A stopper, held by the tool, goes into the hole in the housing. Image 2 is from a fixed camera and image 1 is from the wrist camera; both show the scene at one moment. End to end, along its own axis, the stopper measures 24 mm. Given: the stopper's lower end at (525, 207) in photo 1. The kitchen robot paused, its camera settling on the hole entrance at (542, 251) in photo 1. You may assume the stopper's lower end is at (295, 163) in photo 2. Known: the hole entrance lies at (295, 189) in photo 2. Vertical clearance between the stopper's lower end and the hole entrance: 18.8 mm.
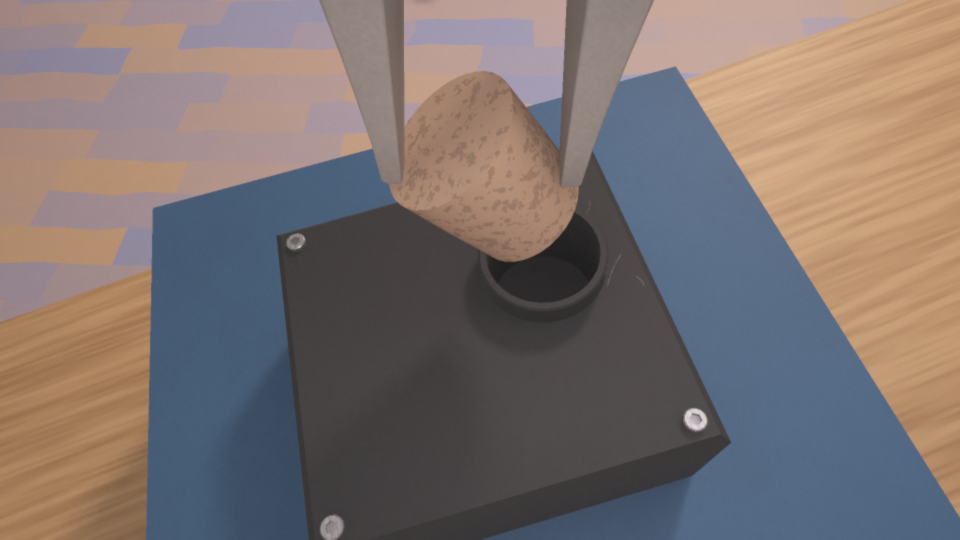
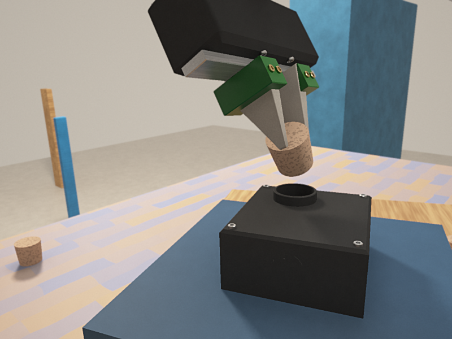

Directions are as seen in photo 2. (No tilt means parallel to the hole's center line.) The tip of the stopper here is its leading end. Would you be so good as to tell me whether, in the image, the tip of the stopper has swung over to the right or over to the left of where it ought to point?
It has swung 14° over to the right.
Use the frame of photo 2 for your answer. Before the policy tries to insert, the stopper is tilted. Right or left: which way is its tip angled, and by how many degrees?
Right, 14 degrees
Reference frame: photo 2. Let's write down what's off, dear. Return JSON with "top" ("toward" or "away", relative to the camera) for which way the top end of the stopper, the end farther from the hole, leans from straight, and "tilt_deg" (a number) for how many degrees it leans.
{"top": "toward", "tilt_deg": 28}
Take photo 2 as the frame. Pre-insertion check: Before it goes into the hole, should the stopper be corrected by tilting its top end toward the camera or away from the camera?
Its top end should be tilted 28° away from the camera.
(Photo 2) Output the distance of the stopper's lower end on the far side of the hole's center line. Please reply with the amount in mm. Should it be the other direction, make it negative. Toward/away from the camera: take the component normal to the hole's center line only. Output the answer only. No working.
-3
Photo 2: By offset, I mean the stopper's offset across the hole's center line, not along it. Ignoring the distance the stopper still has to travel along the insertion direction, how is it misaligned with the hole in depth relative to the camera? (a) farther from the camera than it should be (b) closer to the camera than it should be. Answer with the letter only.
b
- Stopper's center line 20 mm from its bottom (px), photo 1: (460, 151)
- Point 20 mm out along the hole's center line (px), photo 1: (541, 197)
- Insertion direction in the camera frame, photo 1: [0.10, 0.48, 0.87]
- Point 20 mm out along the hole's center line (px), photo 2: (295, 160)
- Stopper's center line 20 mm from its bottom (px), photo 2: (288, 140)
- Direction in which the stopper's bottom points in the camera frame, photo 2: [0.34, 0.70, 0.63]
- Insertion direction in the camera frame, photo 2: [0.02, 0.96, 0.28]
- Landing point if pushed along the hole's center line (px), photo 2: (294, 191)
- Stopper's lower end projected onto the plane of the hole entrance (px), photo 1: (528, 256)
